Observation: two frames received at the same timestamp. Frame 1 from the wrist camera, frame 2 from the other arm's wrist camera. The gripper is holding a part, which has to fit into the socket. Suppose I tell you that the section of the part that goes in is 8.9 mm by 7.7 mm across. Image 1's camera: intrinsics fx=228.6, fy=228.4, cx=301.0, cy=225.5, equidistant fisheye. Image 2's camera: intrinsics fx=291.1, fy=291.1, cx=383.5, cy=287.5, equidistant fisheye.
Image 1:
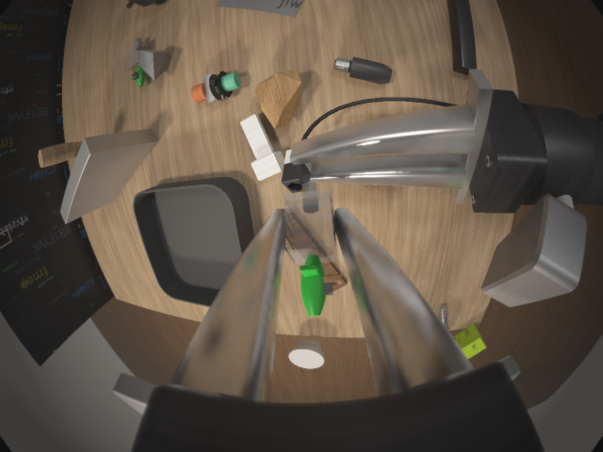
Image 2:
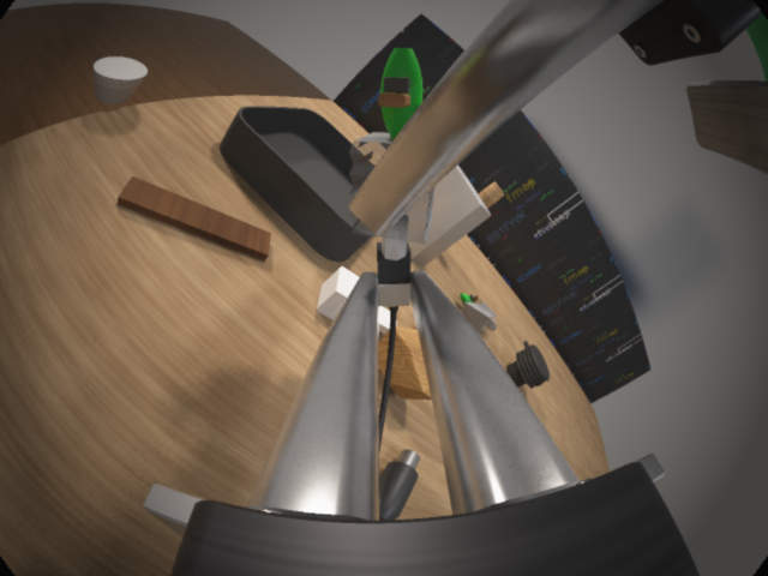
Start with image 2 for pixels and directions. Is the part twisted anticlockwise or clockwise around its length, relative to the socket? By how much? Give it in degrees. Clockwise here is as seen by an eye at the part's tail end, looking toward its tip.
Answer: 15° clockwise

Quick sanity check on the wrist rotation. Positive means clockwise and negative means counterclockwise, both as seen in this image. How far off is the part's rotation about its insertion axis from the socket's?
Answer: 15°

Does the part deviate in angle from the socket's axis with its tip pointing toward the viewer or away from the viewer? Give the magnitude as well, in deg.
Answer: 8° away

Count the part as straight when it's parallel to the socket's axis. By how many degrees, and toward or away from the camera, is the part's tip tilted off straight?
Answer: 8 degrees, away from the camera.

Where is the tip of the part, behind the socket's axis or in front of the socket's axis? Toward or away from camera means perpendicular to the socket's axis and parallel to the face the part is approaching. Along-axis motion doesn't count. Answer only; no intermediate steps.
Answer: in front

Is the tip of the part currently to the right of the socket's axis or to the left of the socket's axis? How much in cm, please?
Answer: 0.00 cm

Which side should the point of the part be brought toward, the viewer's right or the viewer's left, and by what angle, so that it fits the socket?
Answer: The viewer's right, 3°
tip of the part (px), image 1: (310, 185)
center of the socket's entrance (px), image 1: (295, 186)
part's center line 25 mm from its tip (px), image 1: (311, 225)
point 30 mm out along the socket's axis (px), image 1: (289, 236)
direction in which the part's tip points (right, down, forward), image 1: [-0.01, -0.89, 0.46]
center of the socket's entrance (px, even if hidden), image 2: (393, 246)
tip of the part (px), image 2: (393, 254)
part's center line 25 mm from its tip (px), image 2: (397, 188)
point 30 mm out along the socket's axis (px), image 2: (392, 170)
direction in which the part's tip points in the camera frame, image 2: [-0.03, 0.79, 0.61]
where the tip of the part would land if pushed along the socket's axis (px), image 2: (393, 256)
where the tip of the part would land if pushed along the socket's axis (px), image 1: (310, 184)

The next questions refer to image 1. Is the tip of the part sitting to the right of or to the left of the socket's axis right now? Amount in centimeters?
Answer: 0.83 cm right

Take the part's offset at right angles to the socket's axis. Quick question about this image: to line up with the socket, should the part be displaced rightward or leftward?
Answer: It should be displaced leftward.
